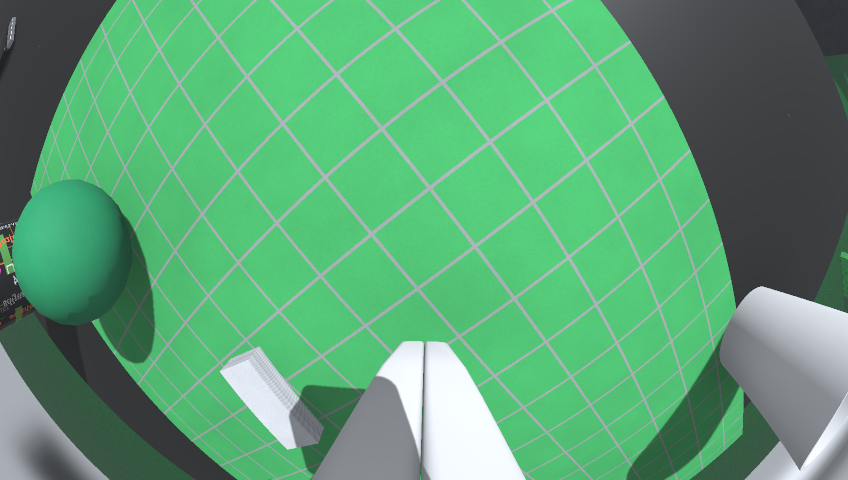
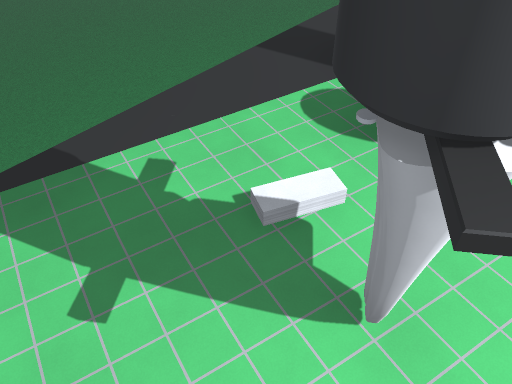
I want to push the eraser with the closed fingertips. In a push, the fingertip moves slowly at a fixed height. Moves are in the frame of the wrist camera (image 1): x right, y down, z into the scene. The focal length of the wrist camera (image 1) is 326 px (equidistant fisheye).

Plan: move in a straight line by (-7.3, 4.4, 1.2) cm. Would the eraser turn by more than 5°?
Yes.

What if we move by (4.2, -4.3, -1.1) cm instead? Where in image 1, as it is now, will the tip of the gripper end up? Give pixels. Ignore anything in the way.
(550, 224)

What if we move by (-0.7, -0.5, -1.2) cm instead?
(403, 343)
